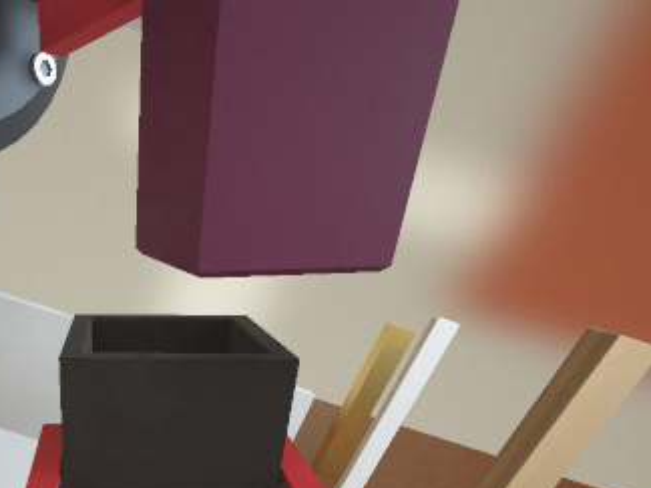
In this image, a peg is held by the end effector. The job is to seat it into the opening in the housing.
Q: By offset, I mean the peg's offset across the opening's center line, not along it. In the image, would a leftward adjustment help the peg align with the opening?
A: Yes
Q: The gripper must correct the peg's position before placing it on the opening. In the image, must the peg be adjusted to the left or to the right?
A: To the left
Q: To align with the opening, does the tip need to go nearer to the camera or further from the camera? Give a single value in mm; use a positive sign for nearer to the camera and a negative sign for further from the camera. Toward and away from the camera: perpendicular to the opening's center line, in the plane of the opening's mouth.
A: -12.7
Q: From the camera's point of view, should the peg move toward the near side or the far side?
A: Toward the far side.
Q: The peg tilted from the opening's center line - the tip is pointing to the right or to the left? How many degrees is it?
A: 0°
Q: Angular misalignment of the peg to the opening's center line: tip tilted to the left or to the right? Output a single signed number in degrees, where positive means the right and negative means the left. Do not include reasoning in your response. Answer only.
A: 0
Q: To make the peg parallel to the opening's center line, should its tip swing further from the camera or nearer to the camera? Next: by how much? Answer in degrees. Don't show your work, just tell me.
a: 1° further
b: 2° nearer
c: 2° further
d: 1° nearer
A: b
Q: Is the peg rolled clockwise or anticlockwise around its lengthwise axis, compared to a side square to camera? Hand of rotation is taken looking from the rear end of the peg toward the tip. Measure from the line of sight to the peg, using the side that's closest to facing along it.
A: anticlockwise
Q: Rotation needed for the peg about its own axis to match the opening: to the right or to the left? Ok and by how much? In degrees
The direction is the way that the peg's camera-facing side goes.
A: 14° left
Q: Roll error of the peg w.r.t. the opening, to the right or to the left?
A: right
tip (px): [248, 261]
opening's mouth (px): [168, 332]
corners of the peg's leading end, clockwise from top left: [141, 253], [281, 250], [379, 271], [200, 278]
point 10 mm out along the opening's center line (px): [172, 253]
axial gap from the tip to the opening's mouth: 10.2 mm
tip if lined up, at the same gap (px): [172, 251]
